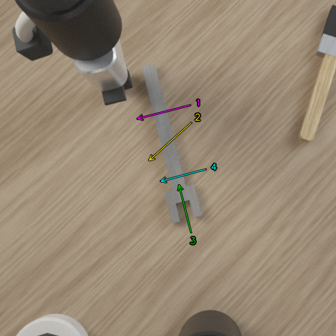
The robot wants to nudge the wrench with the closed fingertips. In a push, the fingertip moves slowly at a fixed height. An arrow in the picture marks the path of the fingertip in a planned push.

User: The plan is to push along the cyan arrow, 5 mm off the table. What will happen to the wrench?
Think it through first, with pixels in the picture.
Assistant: The push goes from (205, 169) to (161, 181).
In the picture, it goes mostly left.
The center of mass is at (169, 147).
The push's line passes below the center of mass.
Pushing left, below the center of mass, turns it clockwise.
Answer: It slides, and turns clockwise by about 20° (seen from above).
